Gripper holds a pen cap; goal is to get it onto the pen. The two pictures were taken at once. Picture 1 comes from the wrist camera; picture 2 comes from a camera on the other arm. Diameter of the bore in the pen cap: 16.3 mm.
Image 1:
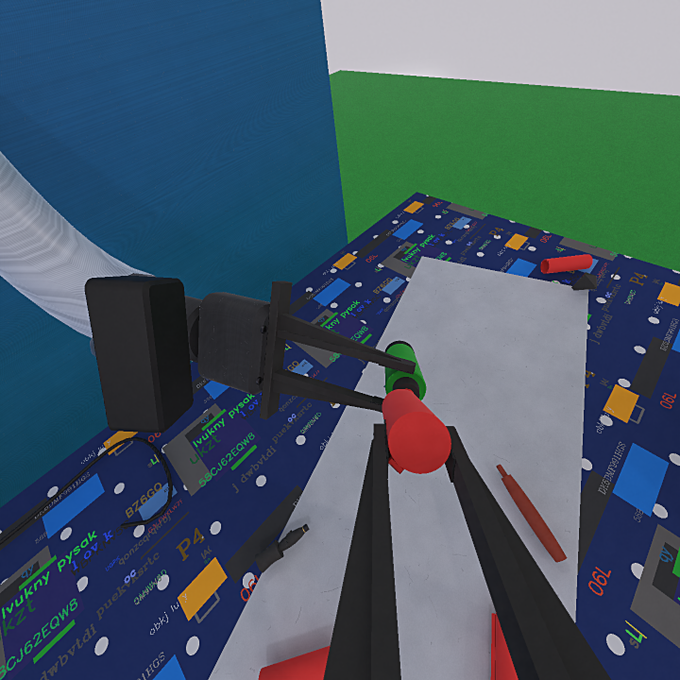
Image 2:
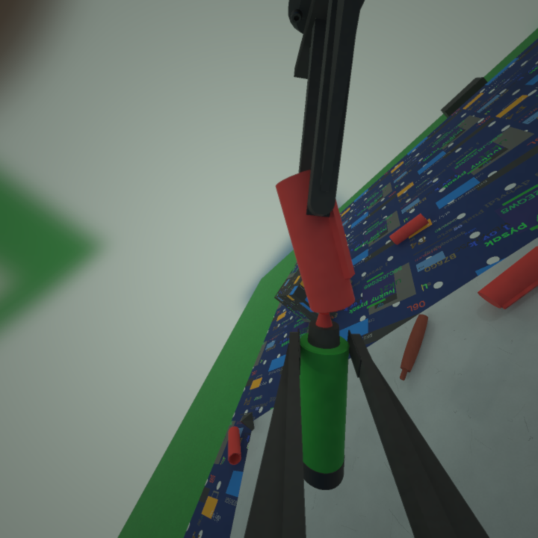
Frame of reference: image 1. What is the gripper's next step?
Tilt the pen cap's tail end 5° to the left and 15° further from the camera, pivoting on its leading end. Move the pen cap 3.9 mm to the right and 1.6 mm nearer to the camera. Then guide it straight on.
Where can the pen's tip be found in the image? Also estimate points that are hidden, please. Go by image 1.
(407, 399)
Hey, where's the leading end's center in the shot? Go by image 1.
(401, 408)
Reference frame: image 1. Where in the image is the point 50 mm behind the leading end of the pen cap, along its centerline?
(416, 437)
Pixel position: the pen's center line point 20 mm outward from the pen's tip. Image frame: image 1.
(411, 418)
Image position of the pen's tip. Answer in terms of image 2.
(324, 313)
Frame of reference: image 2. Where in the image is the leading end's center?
(332, 303)
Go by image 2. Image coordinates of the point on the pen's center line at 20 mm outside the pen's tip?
(325, 270)
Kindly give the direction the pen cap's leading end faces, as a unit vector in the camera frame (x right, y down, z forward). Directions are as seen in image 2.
[0.29, 0.95, 0.13]
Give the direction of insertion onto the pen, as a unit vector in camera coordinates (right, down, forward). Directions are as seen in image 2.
[0.01, 0.99, 0.15]
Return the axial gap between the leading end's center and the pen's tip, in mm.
5.4 mm
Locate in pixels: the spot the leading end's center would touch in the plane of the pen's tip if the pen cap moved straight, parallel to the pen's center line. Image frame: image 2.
(331, 315)
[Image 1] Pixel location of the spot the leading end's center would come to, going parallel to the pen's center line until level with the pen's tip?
(400, 403)
